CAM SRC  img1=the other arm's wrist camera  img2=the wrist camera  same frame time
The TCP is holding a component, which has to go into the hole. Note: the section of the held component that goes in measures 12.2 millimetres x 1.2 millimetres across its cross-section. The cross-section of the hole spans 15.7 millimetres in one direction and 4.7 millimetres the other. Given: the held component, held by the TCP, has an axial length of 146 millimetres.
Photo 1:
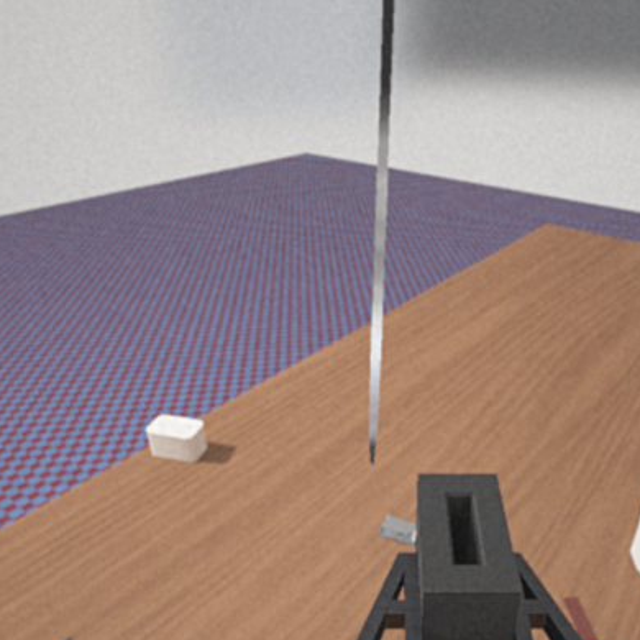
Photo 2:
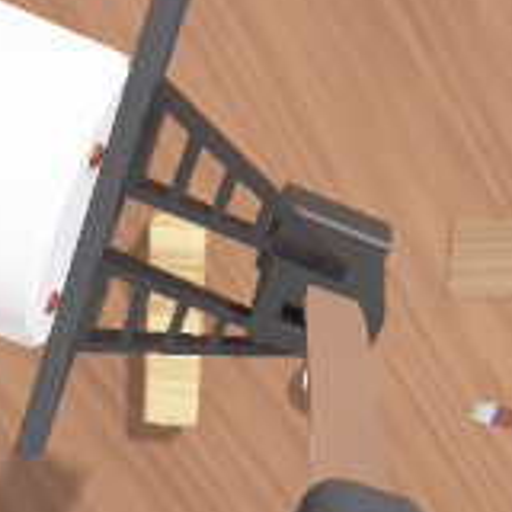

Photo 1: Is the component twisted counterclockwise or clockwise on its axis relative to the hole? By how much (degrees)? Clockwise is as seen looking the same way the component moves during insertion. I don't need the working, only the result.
counterclockwise, 1 degree
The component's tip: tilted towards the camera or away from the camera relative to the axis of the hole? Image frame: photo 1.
towards
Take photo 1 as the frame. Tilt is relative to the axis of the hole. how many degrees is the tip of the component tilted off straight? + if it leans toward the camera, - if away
+6°
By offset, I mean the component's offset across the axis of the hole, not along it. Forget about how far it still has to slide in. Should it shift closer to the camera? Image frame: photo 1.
No
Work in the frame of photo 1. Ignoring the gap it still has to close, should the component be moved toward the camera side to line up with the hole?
No
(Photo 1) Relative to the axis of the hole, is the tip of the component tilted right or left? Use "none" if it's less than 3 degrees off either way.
none
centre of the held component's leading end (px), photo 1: x=372, y=443
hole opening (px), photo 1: x=464, y=526
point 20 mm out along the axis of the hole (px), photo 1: x=472, y=439
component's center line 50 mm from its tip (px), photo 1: x=385, y=87
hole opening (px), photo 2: x=314, y=326
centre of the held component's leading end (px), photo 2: x=332, y=294
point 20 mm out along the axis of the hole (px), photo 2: x=310, y=365
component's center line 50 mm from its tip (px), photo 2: x=346, y=433
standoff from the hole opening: 21 mm
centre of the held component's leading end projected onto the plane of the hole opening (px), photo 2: x=335, y=258
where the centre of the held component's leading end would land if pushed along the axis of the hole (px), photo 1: x=374, y=534
